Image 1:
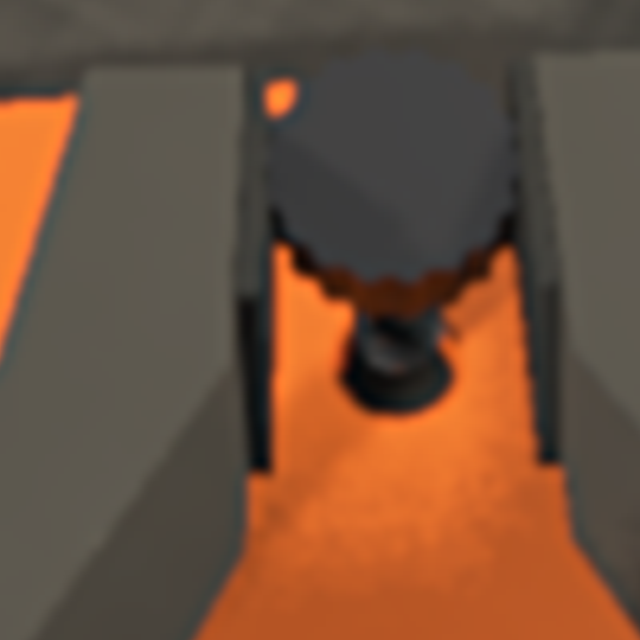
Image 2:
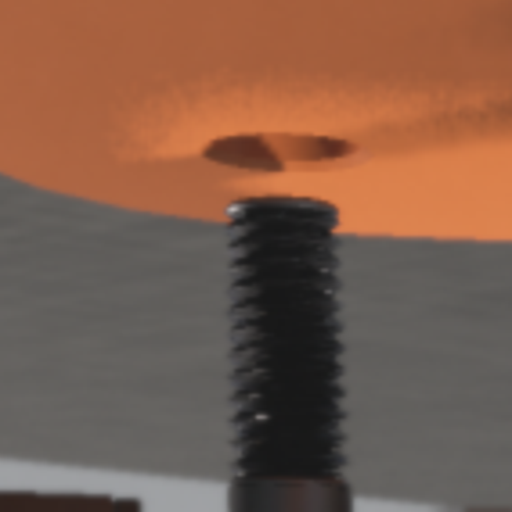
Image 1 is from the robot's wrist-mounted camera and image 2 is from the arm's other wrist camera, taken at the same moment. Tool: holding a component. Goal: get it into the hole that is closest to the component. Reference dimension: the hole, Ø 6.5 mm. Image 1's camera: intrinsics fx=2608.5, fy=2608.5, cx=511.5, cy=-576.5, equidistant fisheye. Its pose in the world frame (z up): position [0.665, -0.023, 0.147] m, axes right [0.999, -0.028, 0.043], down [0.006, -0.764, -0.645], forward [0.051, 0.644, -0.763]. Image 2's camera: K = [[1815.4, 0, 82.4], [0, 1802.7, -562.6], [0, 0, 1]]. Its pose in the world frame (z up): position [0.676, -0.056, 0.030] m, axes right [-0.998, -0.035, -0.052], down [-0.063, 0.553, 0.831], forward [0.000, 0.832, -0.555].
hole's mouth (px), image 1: [398, 360]
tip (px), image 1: [398, 329]
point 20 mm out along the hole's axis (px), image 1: [400, 219]
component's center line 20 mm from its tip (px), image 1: [392, 182]
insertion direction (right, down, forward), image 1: [-0.04, 0.64, 0.76]
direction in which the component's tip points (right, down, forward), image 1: [-0.02, 0.64, 0.76]
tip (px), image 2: [282, 206]
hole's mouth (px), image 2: [285, 153]
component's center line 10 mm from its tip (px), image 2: [289, 476]
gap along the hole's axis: 1.9 mm
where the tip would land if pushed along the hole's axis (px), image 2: [281, 159]
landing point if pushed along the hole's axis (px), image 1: [398, 341]
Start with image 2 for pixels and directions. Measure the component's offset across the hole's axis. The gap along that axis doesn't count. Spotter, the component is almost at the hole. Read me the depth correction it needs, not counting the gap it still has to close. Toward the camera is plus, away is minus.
+1.1 mm
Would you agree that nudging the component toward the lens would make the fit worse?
No
